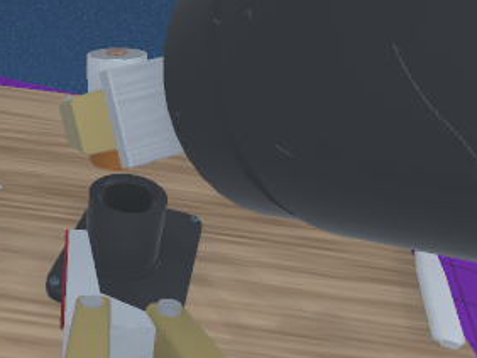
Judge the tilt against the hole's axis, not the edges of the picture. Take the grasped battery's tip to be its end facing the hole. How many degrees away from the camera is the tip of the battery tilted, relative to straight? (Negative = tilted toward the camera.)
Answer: -7°
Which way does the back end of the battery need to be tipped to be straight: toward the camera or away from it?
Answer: The back end needs to be tipped toward the camera.
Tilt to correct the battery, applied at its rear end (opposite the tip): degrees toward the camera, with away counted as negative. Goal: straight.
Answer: 7°
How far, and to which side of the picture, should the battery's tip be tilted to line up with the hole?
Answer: 7° to the left
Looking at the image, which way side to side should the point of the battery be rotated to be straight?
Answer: Left
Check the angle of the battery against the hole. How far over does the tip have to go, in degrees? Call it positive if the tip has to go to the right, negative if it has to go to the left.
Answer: -7°
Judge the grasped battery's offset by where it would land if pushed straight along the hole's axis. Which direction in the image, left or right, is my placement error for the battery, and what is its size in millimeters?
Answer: Left, 8 mm
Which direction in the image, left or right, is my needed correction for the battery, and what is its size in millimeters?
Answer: Right, 8 mm
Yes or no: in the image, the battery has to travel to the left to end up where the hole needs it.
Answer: No
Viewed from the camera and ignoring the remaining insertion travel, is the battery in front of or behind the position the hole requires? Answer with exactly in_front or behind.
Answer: in_front
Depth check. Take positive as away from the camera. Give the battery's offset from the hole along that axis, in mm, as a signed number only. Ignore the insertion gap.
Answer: -4
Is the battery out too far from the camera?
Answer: No
